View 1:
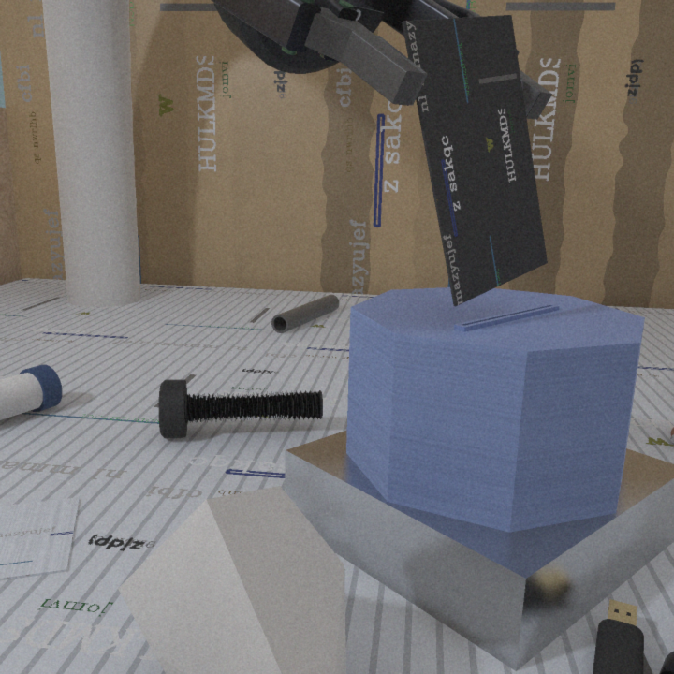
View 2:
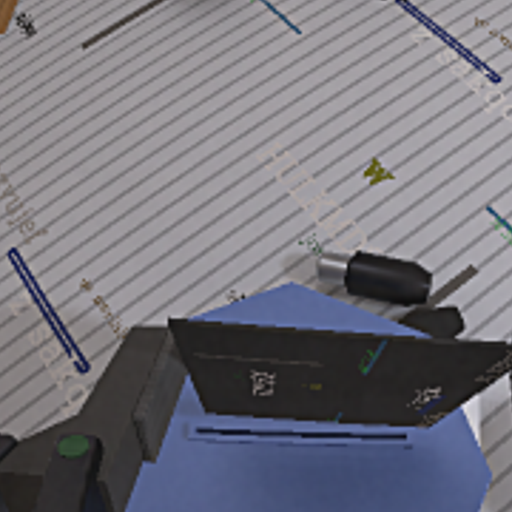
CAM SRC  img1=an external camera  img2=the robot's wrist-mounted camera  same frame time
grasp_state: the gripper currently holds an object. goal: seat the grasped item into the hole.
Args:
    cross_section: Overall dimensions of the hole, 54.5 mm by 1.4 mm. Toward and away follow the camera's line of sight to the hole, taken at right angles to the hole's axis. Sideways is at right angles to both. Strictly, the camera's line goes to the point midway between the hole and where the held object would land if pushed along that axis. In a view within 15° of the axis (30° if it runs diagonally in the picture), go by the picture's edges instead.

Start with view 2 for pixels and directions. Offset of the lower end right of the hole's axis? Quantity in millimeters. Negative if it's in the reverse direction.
6
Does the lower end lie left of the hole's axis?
No
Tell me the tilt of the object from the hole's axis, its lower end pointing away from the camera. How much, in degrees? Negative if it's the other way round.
13
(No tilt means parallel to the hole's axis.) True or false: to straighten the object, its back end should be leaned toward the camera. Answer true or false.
false
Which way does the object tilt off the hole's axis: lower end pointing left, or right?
Left
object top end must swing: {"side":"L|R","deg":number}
{"side":"L","deg":6}
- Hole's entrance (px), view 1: [510, 314]
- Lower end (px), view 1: [503, 283]
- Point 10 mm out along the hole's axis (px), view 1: [513, 286]
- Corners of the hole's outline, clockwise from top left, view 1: [462, 324], [549, 305], [552, 305], [465, 325]
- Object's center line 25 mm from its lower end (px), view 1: [492, 211]
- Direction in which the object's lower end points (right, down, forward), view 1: [0.22, 0.95, 0.24]
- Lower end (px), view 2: [317, 420]
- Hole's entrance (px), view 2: [299, 434]
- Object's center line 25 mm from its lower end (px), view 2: [325, 403]
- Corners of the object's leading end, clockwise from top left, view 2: [211, 410], [423, 424], [423, 427], [211, 414]
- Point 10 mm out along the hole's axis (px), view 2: [293, 422]
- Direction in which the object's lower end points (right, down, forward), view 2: [-0.16, 0.33, 0.93]
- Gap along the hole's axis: 12 mm
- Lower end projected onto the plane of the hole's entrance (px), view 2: [322, 434]
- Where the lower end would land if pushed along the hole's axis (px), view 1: [501, 316]
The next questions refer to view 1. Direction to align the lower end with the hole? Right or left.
Right
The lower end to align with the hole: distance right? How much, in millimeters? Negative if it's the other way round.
3
